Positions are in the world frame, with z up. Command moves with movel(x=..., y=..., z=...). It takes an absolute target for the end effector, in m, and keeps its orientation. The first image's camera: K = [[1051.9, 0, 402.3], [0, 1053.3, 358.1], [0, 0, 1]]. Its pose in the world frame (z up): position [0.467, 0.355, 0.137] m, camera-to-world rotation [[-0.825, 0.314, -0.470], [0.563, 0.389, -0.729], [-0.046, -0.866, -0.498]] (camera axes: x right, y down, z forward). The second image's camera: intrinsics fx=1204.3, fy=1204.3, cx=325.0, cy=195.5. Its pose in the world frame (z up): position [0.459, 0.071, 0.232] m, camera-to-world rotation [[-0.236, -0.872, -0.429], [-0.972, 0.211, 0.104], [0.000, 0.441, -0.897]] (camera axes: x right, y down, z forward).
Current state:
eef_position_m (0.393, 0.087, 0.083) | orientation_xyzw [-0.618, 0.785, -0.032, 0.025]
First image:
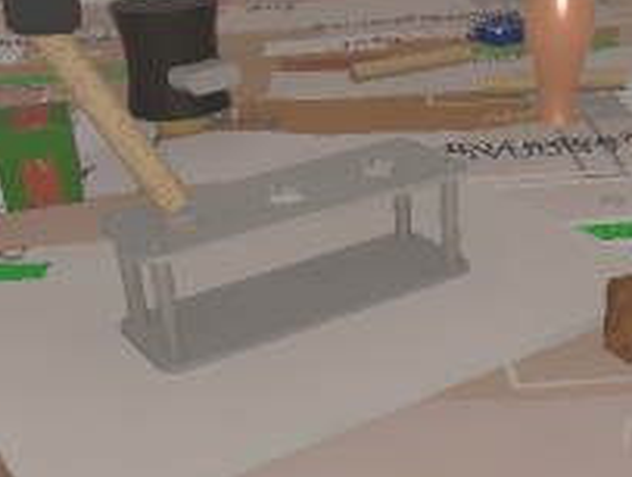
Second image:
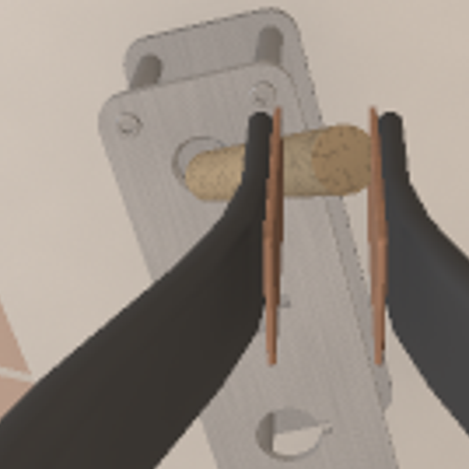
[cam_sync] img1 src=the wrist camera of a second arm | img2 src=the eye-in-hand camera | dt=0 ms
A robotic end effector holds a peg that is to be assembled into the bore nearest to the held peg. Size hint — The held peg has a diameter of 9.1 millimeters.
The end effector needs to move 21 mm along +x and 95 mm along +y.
movel(x=0.414, y=0.182, z=0.083)
